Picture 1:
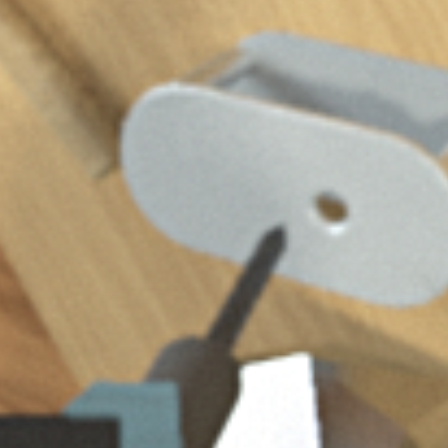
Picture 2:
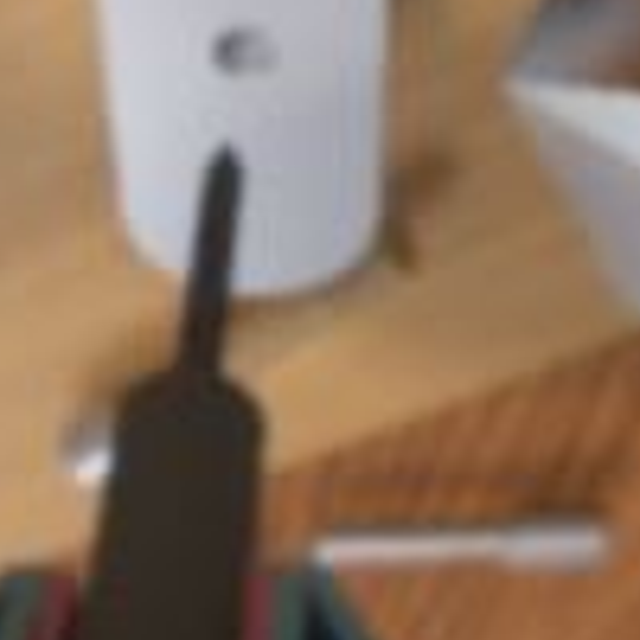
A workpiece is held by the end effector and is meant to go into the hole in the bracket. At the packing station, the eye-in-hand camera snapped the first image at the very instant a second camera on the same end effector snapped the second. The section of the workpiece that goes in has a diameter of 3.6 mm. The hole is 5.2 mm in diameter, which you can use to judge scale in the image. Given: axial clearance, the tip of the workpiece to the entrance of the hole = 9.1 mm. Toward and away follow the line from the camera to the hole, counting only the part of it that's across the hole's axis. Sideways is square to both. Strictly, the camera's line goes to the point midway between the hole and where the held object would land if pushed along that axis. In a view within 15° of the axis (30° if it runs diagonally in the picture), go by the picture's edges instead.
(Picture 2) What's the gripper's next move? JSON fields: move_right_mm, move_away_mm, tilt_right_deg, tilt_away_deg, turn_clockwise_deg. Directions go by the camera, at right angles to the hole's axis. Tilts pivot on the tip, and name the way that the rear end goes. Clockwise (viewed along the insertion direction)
{"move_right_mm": 1.1, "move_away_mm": -2.0, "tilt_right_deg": 2, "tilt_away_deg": 16, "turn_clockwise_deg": 0}
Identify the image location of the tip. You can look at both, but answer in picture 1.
(283,224)
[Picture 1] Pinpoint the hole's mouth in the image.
(328,210)
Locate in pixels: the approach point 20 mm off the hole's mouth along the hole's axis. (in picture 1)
(253,271)
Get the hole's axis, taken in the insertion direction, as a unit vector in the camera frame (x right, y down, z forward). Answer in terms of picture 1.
[0.45, -0.35, 0.82]
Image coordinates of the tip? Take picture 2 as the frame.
(228,141)
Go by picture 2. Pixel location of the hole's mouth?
(246,53)
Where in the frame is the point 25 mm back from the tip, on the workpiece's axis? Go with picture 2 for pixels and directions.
(205,310)
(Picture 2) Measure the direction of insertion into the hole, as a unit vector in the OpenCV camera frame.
[-0.02, -0.78, 0.62]
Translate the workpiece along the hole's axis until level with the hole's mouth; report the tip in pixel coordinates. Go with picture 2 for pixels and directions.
(232,69)
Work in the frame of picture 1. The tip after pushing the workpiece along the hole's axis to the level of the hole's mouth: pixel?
(316,198)
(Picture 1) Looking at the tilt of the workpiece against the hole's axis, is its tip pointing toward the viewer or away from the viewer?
away
